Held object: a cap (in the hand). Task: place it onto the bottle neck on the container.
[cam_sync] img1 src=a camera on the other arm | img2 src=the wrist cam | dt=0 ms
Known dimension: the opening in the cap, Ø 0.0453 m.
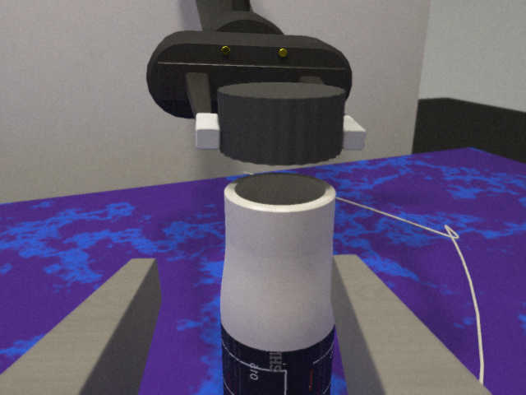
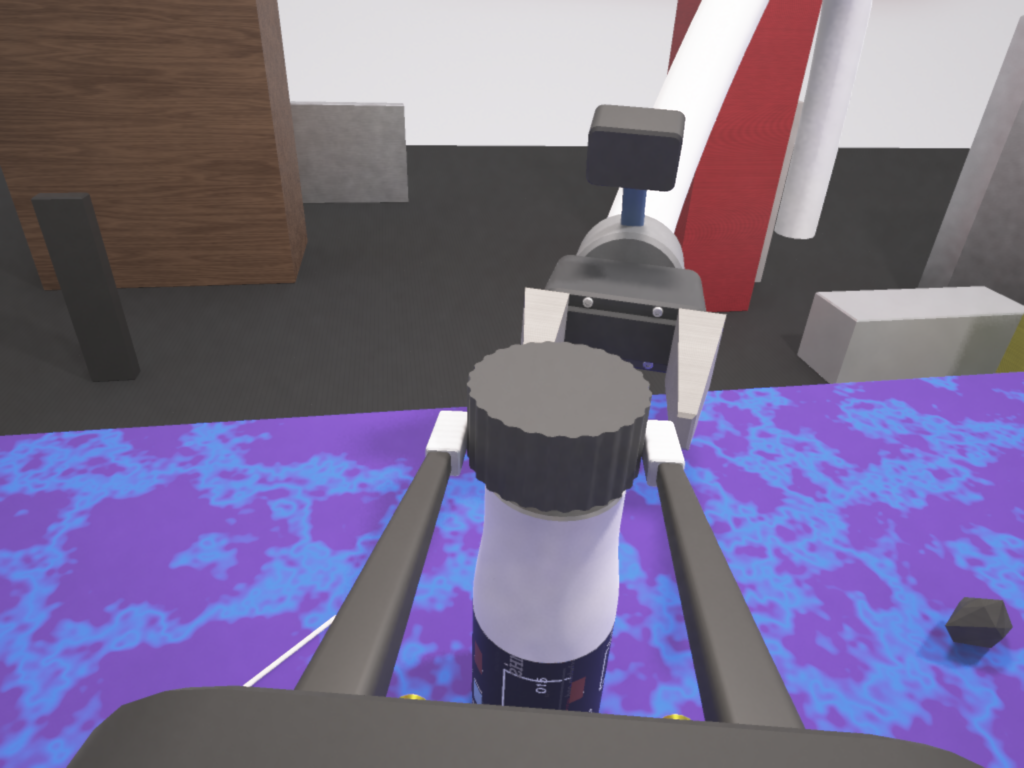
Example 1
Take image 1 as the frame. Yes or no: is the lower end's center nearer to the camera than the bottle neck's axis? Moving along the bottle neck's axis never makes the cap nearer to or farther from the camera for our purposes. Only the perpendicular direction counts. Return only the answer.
No
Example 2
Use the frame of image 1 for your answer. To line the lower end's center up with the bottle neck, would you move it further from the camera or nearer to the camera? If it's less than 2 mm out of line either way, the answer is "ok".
Nearer
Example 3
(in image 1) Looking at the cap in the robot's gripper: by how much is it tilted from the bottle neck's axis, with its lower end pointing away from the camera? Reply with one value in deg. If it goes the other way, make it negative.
0
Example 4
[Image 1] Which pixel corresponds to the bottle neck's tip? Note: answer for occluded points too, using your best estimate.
(279, 188)
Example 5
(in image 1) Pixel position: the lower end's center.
(280, 148)
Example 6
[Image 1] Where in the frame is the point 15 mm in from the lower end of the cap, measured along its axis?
(280, 111)
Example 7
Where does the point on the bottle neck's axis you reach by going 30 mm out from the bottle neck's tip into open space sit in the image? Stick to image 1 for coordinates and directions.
(281, 112)
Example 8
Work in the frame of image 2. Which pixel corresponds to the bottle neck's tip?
(556, 469)
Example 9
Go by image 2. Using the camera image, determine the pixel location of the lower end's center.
(553, 453)
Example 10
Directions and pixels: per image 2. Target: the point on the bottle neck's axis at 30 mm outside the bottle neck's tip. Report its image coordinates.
(563, 387)
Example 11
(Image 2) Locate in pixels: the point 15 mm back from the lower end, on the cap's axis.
(557, 409)
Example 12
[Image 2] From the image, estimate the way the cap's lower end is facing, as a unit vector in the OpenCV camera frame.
[-0.04, 0.86, 0.50]
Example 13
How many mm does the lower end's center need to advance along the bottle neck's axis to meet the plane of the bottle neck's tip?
13.7 mm
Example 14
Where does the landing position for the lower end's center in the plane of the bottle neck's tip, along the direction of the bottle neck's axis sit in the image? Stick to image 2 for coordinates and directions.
(550, 490)
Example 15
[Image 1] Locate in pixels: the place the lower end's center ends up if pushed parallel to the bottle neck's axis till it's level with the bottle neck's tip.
(279, 180)
